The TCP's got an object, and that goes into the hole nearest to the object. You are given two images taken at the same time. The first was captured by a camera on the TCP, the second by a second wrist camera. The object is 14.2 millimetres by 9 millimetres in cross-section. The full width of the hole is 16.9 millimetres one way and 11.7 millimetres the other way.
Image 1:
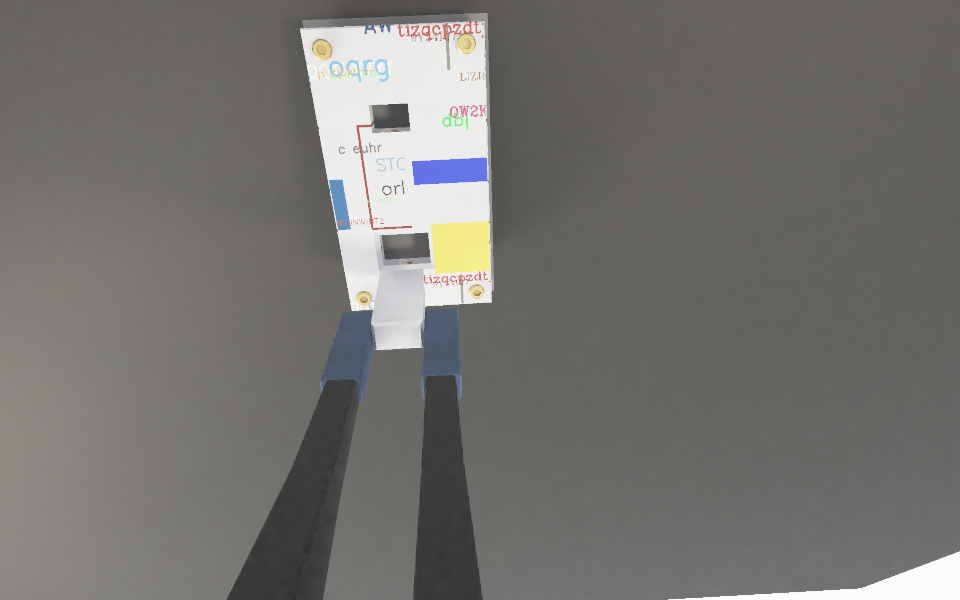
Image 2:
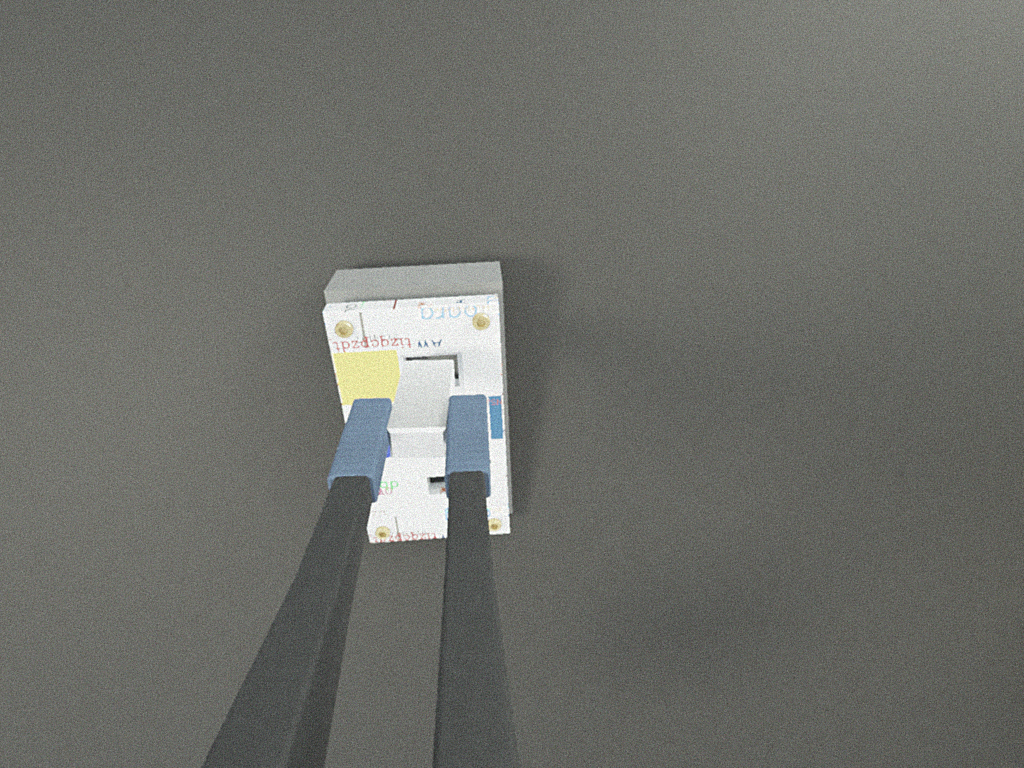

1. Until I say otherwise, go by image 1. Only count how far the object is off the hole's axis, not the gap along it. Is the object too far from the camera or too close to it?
Too far from the camera, by 6 mm.

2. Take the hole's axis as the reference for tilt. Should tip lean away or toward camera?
toward

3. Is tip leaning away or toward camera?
away
